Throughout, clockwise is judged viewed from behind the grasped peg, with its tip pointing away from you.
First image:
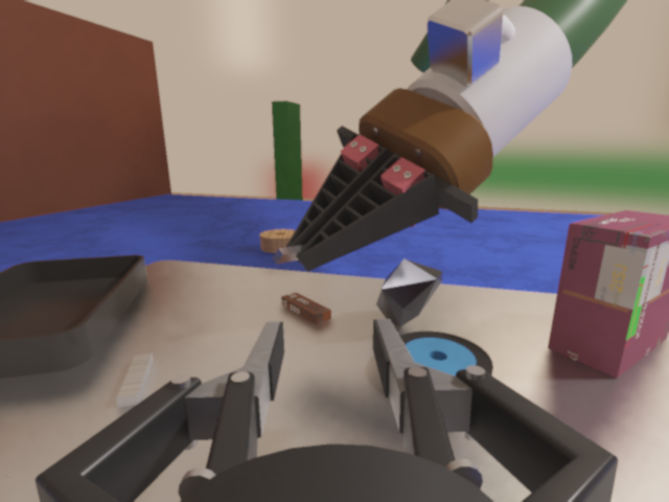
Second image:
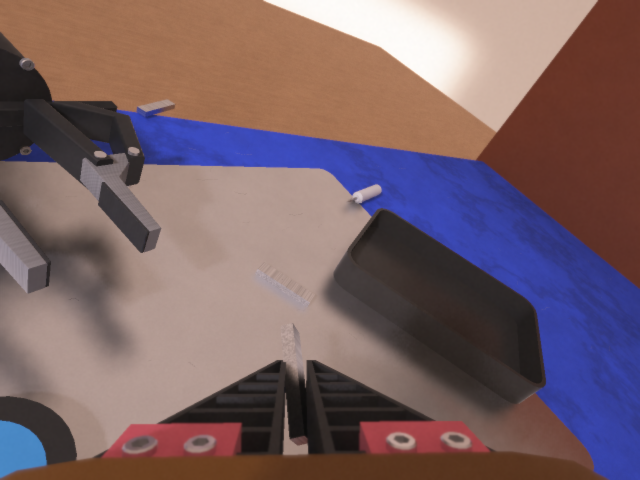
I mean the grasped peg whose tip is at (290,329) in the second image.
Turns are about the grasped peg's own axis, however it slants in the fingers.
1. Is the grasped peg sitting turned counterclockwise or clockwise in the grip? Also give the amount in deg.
counterclockwise, 18.3 degrees
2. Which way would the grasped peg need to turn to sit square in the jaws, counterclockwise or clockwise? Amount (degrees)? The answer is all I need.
clockwise, 18.3 degrees
